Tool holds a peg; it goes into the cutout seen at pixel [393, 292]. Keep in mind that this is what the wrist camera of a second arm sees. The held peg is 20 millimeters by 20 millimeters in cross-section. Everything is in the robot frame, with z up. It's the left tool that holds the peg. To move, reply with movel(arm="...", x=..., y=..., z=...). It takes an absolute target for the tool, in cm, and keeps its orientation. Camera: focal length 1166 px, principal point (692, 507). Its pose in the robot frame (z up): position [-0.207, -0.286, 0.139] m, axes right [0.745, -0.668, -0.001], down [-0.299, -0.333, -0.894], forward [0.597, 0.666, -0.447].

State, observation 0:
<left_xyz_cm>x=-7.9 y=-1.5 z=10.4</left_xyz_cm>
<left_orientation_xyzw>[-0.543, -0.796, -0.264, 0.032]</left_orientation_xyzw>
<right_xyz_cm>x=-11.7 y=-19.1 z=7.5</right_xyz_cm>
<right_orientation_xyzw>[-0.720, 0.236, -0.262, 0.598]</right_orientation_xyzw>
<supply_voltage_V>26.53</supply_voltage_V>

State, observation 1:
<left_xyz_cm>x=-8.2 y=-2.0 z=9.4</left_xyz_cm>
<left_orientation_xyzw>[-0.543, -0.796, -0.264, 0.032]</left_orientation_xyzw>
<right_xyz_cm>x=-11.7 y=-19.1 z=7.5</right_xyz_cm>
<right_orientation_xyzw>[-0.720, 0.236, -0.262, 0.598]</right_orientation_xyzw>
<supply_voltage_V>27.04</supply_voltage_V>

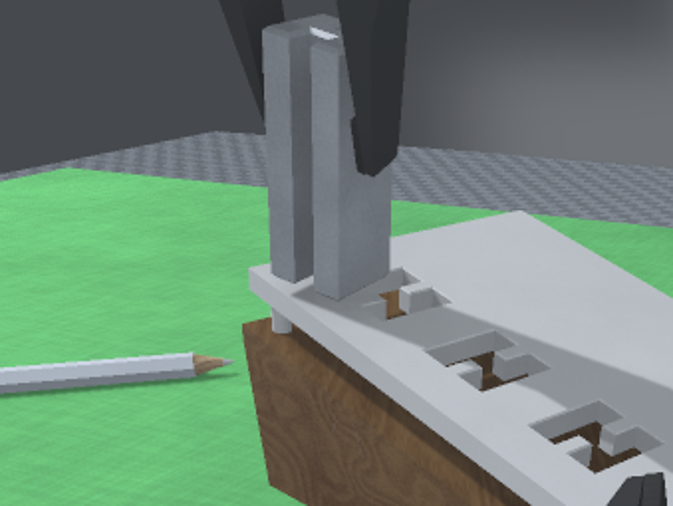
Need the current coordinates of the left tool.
x=-8.2 y=-2.0 z=9.4

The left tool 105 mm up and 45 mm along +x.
movel(arm="left", x=-3.7, y=-2.0, z=19.9)

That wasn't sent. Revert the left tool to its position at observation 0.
movel(arm="left", x=-7.9, y=-1.5, z=10.4)

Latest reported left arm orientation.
[-0.543, -0.796, -0.264, 0.032]

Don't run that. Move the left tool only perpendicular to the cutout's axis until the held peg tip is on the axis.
movel(arm="left", x=-6.9, y=-2.7, z=9.2)
